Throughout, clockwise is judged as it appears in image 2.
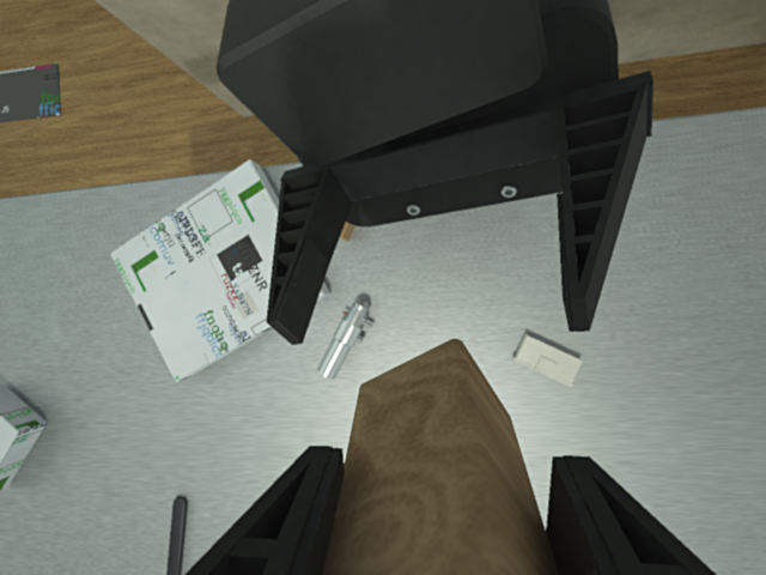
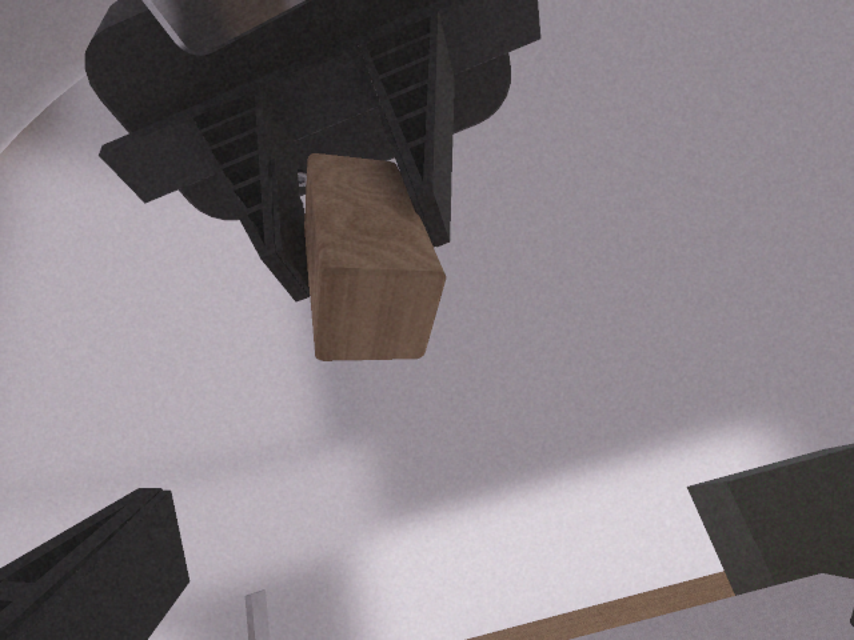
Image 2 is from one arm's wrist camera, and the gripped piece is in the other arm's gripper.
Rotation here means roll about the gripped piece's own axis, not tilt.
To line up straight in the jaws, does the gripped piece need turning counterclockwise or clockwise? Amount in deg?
30° counterclockwise
